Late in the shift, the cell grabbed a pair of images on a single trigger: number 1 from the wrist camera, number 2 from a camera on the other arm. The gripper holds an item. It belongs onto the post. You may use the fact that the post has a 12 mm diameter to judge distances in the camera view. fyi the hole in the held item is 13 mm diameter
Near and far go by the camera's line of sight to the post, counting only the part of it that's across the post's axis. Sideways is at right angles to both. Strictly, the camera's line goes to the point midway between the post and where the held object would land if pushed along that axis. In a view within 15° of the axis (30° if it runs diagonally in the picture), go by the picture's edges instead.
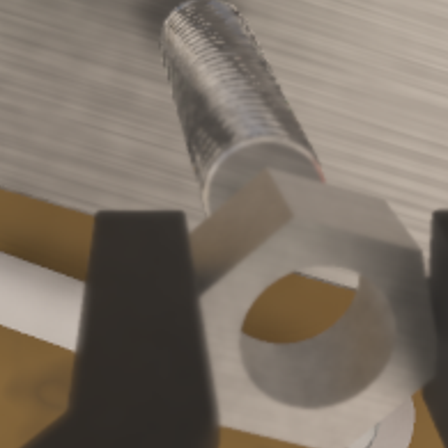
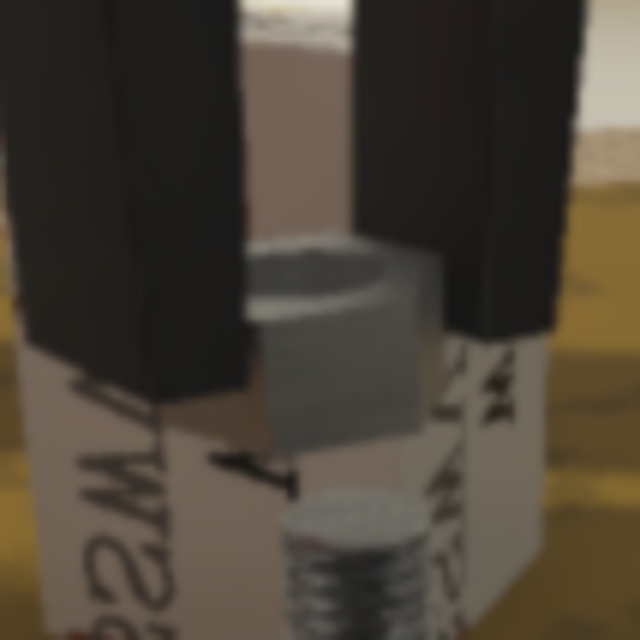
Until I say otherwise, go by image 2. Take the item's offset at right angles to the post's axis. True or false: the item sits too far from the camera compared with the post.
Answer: True
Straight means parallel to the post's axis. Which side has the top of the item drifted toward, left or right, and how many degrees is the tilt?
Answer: Left, 3°
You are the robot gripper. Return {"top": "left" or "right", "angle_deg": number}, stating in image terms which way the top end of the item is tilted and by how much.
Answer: {"top": "left", "angle_deg": 3}
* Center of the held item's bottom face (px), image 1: [287, 278]
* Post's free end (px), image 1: [265, 195]
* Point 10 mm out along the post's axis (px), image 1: [284, 244]
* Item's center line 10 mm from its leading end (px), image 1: [317, 337]
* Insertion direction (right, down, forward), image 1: [-0.01, -0.24, 0.97]
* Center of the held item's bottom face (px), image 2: [311, 404]
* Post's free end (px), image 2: [357, 513]
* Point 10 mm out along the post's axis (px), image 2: [354, 388]
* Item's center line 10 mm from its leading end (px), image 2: [299, 275]
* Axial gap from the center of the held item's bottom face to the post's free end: 0.0077 m
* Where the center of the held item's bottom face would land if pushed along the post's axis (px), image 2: [314, 499]
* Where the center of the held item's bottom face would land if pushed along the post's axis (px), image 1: [272, 239]
